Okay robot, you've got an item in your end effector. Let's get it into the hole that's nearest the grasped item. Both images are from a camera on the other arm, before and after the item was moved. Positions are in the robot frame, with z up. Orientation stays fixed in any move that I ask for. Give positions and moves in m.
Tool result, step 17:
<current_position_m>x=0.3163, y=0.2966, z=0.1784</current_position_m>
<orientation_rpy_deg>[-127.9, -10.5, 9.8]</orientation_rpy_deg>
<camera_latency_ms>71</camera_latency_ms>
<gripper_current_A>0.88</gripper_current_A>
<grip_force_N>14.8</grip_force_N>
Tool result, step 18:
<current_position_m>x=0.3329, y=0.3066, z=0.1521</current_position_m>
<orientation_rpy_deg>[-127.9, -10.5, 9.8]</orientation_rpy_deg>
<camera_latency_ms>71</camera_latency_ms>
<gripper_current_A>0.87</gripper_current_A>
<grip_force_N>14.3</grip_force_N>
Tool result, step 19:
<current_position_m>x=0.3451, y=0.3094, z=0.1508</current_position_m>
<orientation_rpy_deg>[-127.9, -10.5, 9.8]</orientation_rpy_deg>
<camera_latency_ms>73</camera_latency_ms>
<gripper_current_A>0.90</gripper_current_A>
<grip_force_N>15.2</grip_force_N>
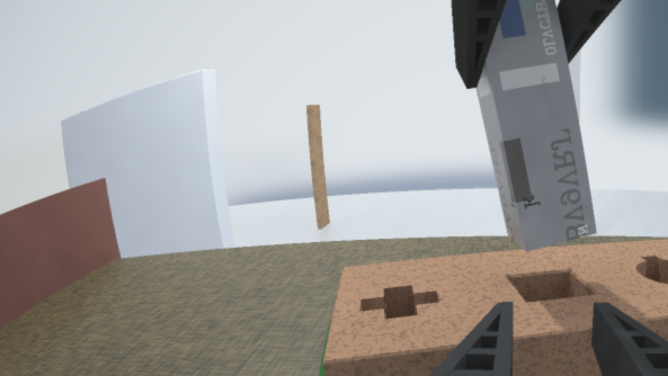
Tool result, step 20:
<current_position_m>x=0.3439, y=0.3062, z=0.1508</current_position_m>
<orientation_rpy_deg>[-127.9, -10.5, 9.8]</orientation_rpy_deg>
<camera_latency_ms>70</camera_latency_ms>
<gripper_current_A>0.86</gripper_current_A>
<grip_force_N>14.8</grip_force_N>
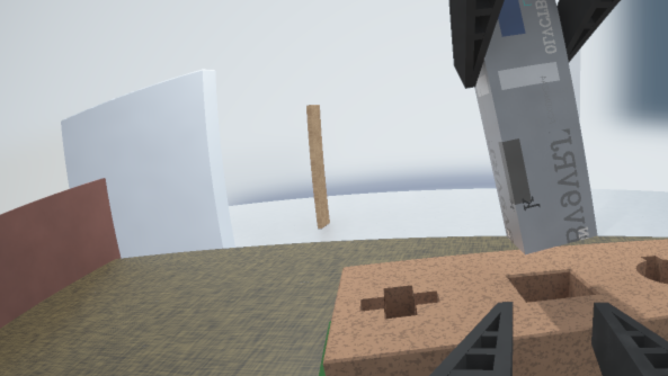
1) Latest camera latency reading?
70 ms
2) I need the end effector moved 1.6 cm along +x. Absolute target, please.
x=0.3599, y=0.3062, z=0.1508
